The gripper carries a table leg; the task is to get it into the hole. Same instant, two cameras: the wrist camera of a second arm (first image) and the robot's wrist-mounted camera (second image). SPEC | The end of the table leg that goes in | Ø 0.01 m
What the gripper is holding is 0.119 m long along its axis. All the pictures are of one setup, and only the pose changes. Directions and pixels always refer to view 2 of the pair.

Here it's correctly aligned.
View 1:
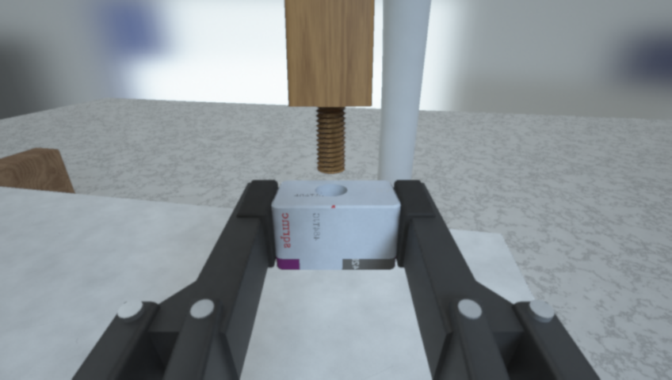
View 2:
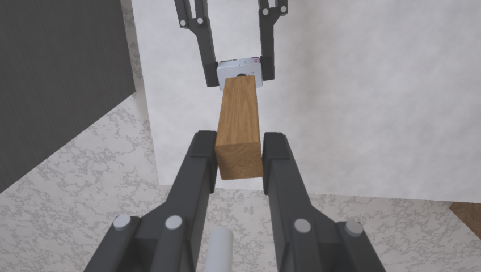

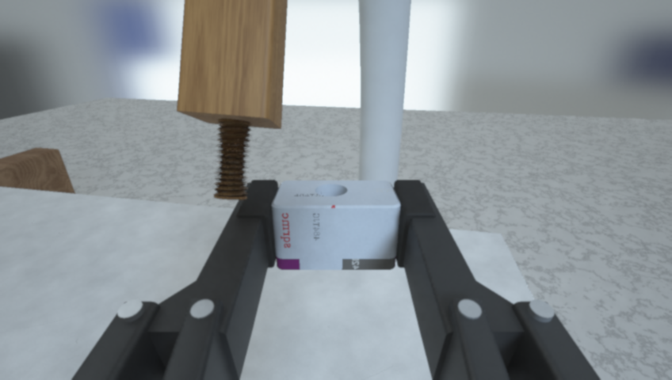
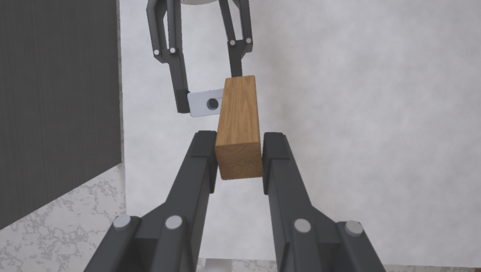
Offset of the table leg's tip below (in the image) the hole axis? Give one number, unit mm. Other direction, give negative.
-20.7
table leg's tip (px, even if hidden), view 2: [241, 81]
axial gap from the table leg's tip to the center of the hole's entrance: 4.5 mm

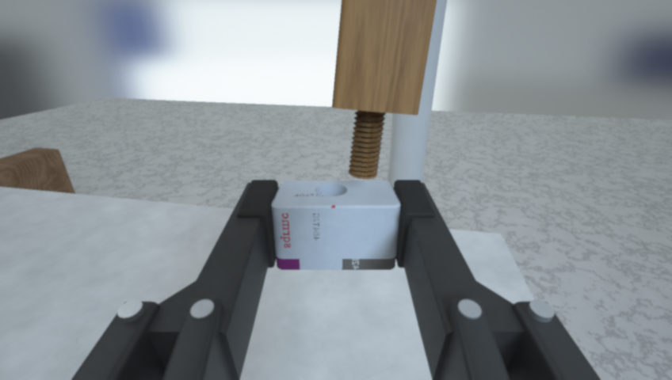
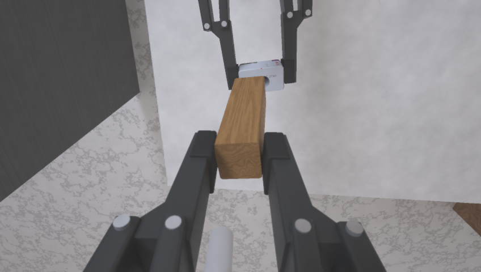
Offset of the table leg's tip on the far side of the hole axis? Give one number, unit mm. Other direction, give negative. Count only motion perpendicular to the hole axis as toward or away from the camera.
-3.8
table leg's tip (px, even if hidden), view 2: [252, 82]
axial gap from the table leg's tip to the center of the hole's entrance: 7.1 mm
